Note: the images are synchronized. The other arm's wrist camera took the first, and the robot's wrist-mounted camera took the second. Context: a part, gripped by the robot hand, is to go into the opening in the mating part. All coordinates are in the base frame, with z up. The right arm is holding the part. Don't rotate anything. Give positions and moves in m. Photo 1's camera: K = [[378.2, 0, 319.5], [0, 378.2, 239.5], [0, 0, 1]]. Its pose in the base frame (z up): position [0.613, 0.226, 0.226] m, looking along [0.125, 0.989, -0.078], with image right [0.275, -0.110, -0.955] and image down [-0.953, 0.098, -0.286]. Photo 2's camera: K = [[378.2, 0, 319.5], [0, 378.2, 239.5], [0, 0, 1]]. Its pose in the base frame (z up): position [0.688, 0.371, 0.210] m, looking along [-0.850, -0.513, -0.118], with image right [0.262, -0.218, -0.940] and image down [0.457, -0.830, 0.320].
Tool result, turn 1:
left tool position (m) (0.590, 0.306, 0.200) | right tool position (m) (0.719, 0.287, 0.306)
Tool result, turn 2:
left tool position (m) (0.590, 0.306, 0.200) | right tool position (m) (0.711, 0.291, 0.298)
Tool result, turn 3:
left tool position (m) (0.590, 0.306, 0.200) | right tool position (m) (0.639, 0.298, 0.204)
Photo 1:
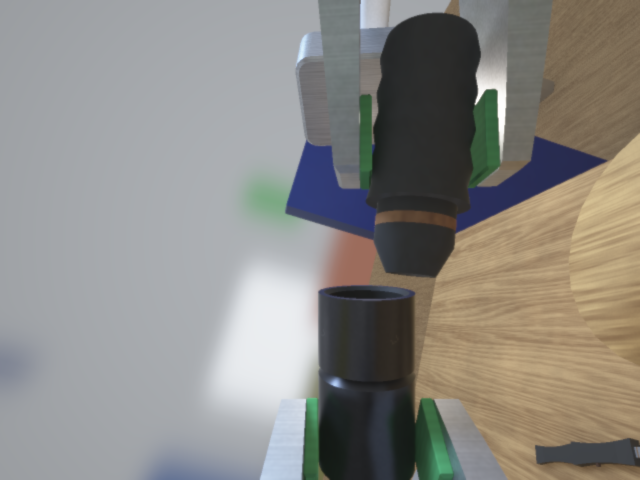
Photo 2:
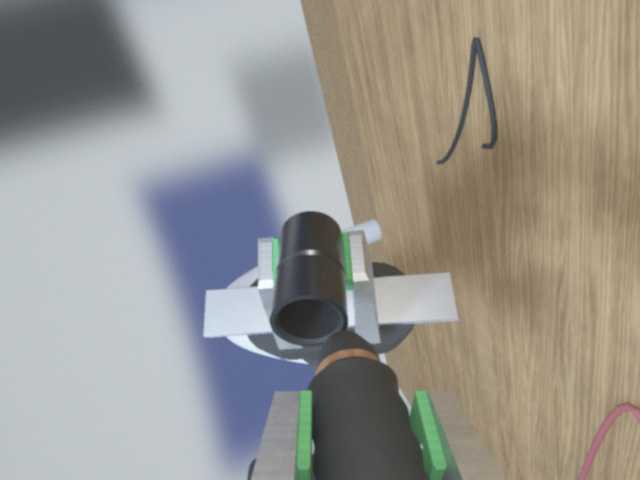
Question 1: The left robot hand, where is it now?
(0.590, 0.306, 0.200)
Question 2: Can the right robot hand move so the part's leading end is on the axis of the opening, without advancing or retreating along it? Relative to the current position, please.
(-0.002, 0.005, 0.007)
